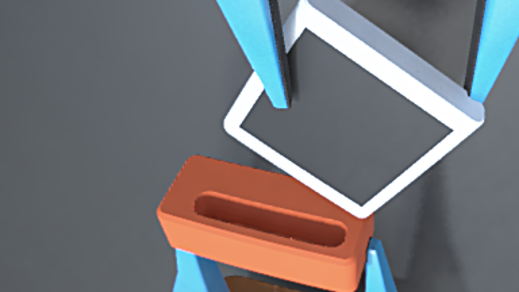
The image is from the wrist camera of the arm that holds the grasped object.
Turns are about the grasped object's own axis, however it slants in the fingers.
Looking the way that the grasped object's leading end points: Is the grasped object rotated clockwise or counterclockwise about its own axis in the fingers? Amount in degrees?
Clockwise, 19°
